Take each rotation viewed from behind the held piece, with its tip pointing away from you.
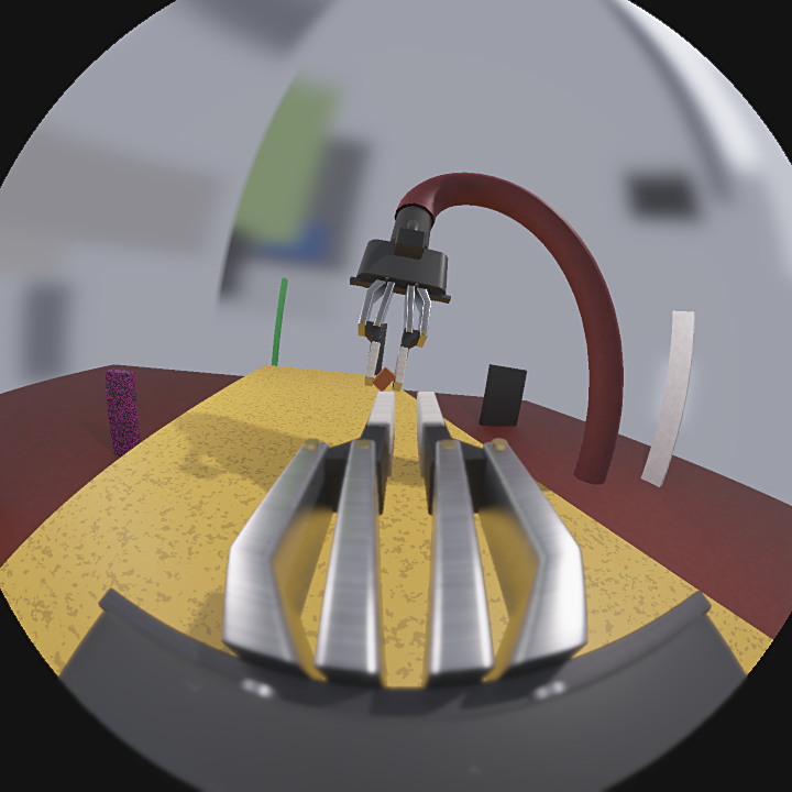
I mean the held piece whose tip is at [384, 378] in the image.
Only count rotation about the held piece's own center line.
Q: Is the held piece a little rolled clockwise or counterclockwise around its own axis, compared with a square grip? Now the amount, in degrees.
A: counterclockwise, 31°

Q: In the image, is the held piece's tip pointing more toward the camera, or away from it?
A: toward
